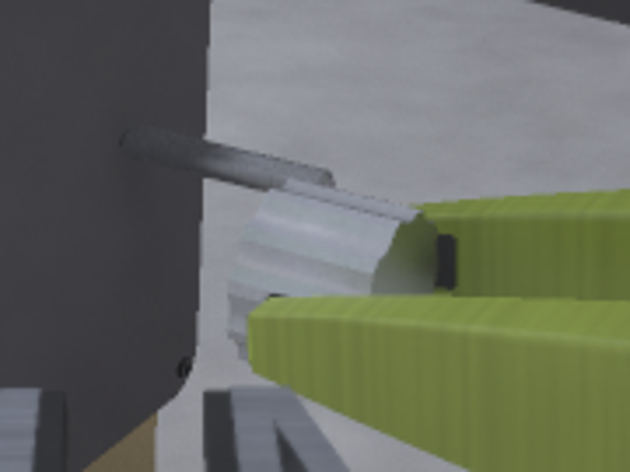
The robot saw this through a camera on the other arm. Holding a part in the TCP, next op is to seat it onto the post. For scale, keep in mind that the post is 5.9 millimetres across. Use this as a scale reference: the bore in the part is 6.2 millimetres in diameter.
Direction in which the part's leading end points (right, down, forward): [-0.84, -0.22, 0.49]
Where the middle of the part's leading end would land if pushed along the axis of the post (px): (226, 258)
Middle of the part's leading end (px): (272, 270)
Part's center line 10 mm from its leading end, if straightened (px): (337, 288)

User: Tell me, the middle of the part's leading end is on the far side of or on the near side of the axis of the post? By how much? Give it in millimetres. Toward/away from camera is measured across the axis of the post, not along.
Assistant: 29.8 mm to the near side

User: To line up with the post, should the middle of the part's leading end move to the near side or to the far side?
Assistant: Far side

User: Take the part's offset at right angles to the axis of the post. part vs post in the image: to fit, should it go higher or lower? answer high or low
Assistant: high
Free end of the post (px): (329, 189)
